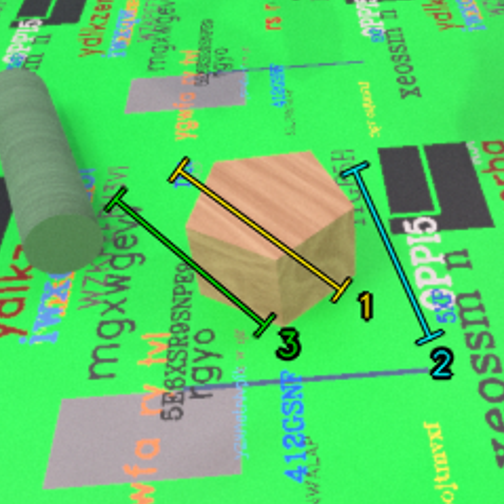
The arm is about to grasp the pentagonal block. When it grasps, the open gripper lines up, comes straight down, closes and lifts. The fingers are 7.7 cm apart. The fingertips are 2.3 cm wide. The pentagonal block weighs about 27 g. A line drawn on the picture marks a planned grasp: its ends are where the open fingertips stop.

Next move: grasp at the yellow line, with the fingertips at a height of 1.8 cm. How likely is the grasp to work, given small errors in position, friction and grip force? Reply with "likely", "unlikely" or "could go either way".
likely
